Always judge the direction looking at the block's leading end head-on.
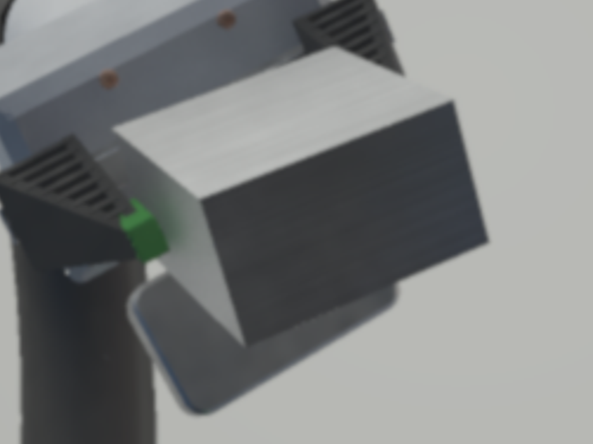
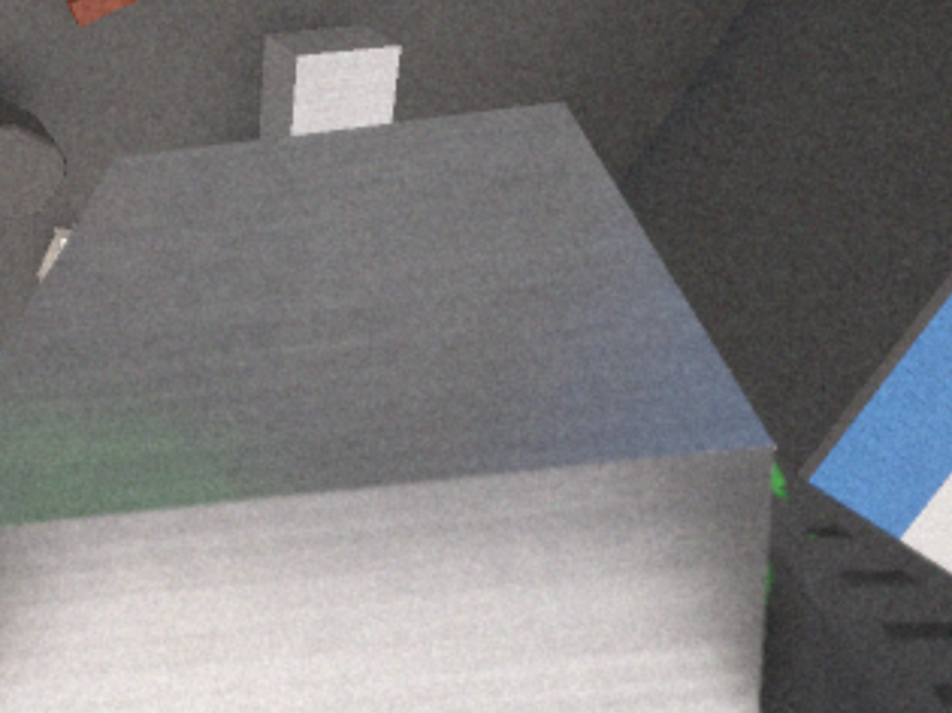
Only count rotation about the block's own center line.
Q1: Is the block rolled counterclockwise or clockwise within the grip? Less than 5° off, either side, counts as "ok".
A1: clockwise
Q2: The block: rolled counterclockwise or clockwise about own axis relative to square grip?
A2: clockwise
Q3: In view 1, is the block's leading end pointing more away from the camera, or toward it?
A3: toward
